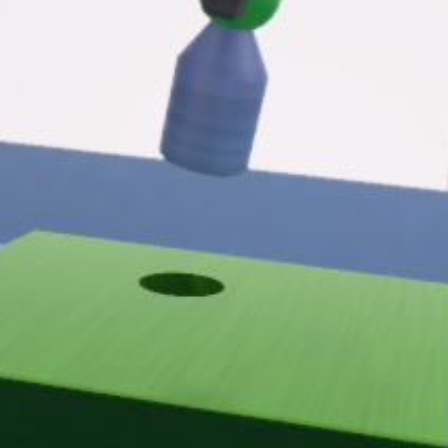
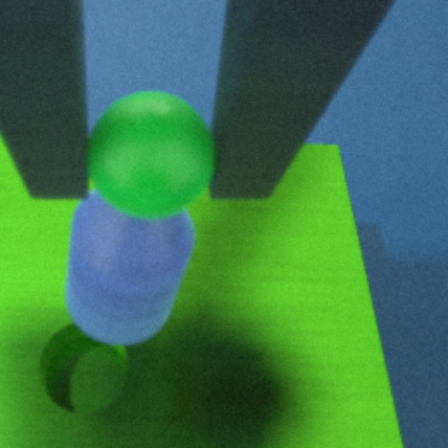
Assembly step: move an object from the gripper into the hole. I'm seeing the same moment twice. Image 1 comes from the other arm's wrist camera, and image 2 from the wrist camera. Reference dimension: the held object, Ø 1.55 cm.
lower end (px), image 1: x=202, y=160
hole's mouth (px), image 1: x=181, y=284
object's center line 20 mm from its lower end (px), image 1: x=227, y=46
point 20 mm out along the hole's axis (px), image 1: x=189, y=176
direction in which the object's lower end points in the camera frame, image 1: [-0.23, 0.90, 0.37]
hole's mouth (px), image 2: x=84, y=365
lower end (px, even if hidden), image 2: x=118, y=296
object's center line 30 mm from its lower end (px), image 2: x=150, y=153
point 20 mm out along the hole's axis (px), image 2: x=76, y=329
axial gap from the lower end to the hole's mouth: 24.2 mm
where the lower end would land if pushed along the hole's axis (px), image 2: x=118, y=344
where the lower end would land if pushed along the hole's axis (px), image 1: x=193, y=295
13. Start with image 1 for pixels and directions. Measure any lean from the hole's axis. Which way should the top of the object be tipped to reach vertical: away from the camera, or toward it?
away
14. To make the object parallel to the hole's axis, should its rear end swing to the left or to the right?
left
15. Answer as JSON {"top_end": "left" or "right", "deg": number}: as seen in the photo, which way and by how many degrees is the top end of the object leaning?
{"top_end": "right", "deg": 8}
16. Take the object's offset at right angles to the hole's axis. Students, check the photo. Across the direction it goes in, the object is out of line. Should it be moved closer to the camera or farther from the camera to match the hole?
Farther
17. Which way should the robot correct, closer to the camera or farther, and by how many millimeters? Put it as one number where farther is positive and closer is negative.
+6.7 mm
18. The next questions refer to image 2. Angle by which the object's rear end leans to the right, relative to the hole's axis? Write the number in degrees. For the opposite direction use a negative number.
8
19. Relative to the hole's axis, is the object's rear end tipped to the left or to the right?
right
